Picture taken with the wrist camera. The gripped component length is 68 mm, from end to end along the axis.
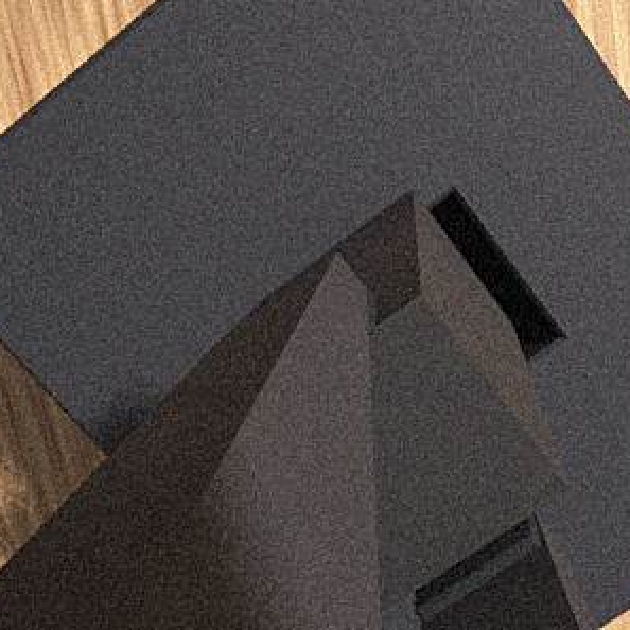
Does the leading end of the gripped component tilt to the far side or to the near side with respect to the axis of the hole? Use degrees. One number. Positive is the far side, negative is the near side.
-1
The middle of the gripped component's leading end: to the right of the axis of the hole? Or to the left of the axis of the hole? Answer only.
left
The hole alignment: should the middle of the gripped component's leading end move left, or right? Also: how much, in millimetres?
right, 7 mm
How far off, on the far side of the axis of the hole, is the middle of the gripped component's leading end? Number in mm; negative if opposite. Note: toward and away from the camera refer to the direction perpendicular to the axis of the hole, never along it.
-4
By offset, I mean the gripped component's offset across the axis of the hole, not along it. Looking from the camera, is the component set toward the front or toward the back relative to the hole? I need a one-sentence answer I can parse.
It is set toward the front.
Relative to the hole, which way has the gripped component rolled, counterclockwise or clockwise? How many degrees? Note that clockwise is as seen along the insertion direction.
clockwise, 1°
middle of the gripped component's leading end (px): [394, 309]
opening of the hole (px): [433, 322]
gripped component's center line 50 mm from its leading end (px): [394, 410]
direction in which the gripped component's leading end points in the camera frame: [-0.03, -0.35, 0.94]
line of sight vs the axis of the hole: 16°
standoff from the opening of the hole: 2 mm
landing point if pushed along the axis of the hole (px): [394, 305]
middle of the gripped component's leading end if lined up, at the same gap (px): [434, 325]
